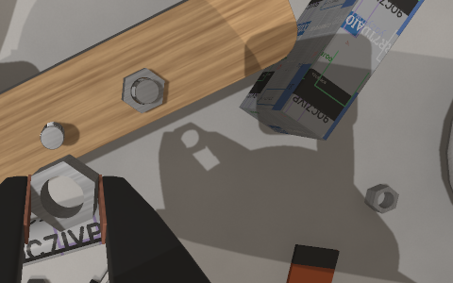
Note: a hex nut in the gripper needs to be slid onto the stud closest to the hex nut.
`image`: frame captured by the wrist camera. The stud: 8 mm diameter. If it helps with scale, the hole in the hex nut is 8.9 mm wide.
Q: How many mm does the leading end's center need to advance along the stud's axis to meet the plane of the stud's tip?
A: Can't tell exactly when looking along the axis: roughly 45 to 61 mm. A look from the side would help.
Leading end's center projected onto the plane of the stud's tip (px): (68, 147)

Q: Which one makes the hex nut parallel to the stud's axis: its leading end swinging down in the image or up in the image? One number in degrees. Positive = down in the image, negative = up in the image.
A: 2.8
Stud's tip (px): (52, 137)

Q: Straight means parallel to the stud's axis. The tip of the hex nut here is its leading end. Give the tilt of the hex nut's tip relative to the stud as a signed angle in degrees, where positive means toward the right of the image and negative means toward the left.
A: +10.9°

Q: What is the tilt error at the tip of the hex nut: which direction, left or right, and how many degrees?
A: Right, 10.9°
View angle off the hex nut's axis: 20.0°
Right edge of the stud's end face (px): (63, 137)
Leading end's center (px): (68, 187)

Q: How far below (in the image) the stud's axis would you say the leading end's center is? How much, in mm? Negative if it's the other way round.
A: 3

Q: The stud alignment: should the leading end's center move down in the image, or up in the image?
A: Up
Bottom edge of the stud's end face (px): (52, 149)
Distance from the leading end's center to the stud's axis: 6 mm
